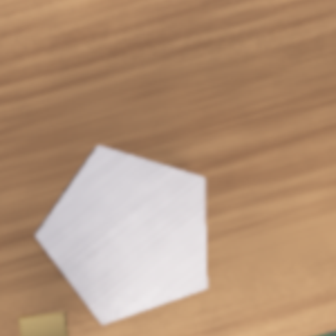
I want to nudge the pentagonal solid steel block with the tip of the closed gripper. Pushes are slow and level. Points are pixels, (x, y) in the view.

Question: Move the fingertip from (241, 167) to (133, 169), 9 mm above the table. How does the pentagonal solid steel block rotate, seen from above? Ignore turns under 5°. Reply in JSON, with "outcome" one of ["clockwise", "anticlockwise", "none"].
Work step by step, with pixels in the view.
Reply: In the view, it goes mostly left.
The center of mass is at (125, 233).
The push's line passes above the center of mass.
Pushing left, above the center of mass, turns it counterclockwise.
Answer: {"outcome": "anticlockwise"}
